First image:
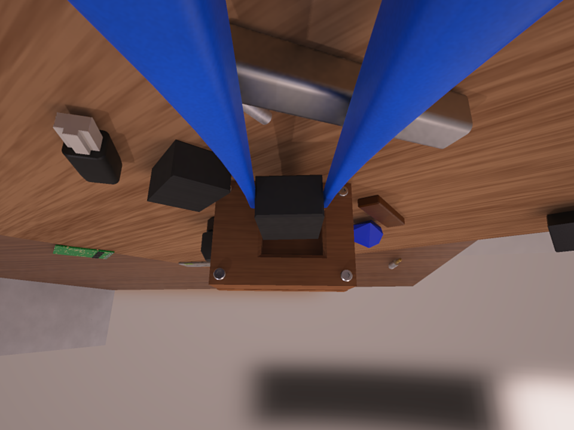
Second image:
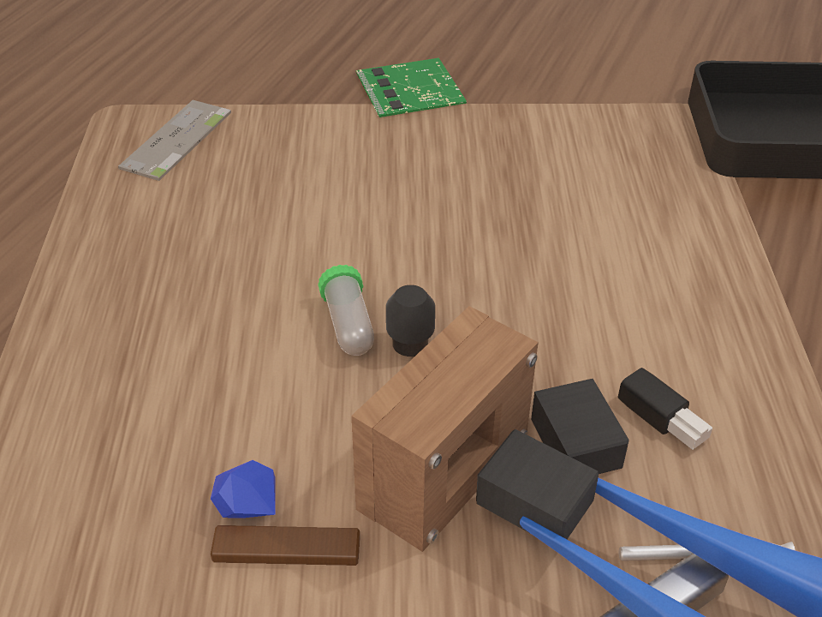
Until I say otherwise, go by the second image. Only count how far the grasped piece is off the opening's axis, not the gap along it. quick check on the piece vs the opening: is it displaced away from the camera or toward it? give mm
away from the camera, 3.4 mm
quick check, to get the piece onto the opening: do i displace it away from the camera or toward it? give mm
toward the camera, 3.4 mm
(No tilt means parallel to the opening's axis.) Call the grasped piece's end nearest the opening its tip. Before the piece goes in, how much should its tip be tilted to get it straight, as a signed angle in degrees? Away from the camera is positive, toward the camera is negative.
+2°
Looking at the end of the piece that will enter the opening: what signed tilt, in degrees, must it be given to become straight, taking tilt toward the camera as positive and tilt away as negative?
-2°
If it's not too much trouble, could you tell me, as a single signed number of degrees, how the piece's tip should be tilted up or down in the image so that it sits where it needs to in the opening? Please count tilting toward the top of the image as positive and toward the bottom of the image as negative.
+2°
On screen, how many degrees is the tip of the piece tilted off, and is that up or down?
2°, down
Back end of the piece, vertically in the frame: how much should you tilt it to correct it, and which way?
2°, down
